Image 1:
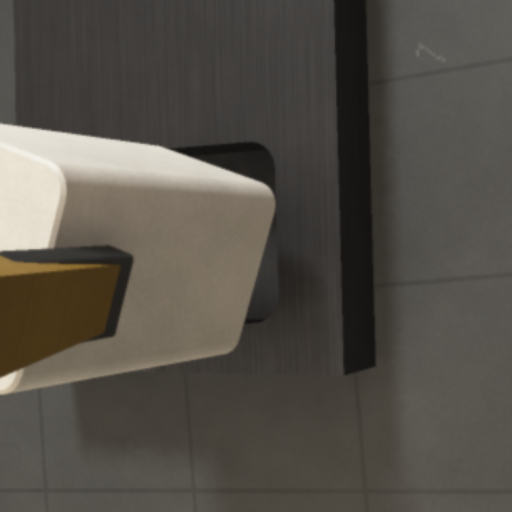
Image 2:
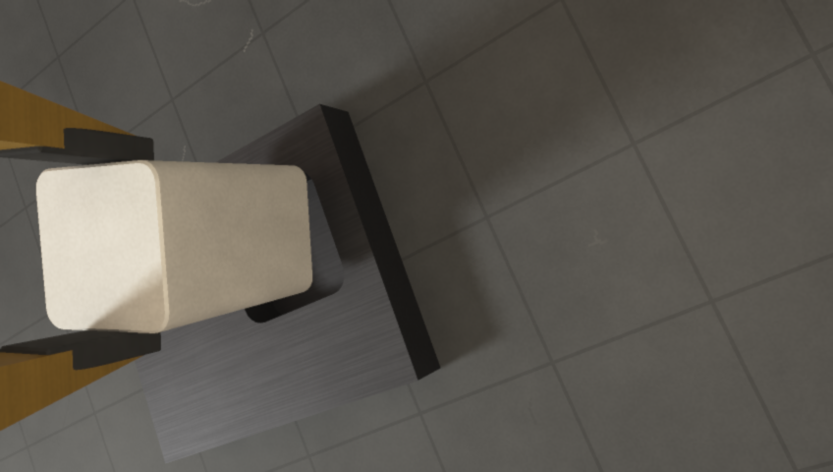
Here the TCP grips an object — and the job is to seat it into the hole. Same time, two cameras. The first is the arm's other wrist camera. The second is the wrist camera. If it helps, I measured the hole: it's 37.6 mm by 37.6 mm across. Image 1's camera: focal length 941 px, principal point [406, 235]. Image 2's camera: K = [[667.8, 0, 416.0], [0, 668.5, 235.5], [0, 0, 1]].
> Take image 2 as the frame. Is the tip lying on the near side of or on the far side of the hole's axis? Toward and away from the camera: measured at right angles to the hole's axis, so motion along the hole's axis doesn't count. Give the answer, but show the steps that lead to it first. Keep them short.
Image 2: tip at [257, 230], hole at [278, 248]
Image 1: tip at [188, 247], hole at [198, 234]
Let g be the gap along the axis, d the offset away from image 2's camera, and s the offset downward in image 2
s ≈ -5.5 mm
In image 2 it looks 5.2 mm out along the axis: 0.59 g + 0.8 d + 0.02 s = 5.2
In image 1 it looks 1.9 mm out along the axis: 0.56 g - 0.22 d + 0.8 s = 1.9
Solving: g = 10.7 mm, d = -1.3 mm
So: near side
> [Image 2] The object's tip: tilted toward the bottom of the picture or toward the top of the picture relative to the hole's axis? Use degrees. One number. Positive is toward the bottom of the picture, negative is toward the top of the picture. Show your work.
Tip at [257, 230]
50 mm back along its center line: [114, 246]
If it were straight, that would be at [109, 235]
The difference has a component of 11.5 px toward the bottom of the picture
At about 4.7 px/mm, that's 11.5 / 4.7 = 2.4 mm
Its back end leans asin(2.4 / 50) = 3° that way, so its tip points toward the top of the picture
So: -3
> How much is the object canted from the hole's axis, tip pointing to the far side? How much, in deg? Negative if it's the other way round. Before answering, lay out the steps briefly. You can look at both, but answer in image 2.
Tip at [257, 230]
50 mm back along its center line: [114, 246]
If it were straight, that would be at [109, 235]
The difference has a component of 4.0 px to the near side
At about 3.37 px/mm, that's 4.0 / 3.37 = 1.2 mm
Its back end leans asin(1.2 / 50) = 1° that way, so its tip points to the far side
So: 1
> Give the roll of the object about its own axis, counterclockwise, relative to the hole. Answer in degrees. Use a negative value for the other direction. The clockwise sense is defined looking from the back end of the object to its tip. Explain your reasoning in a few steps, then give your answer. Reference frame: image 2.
Across its tip, its midline runs from [253, 170] to [261, 289]
Matched to the hole, that would run from [237, 175] to [278, 286]
So it's rolled about 20° clockwise
So: -20
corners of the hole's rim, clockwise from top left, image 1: [124, 152], [274, 139], [278, 323], [127, 323]
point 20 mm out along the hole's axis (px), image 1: [138, 232]
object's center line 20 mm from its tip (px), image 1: [118, 248]
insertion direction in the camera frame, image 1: [0.37, 0.02, 0.93]
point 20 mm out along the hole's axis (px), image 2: [233, 252]
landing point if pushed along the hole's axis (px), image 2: [280, 229]
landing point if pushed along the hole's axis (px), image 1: [218, 248]
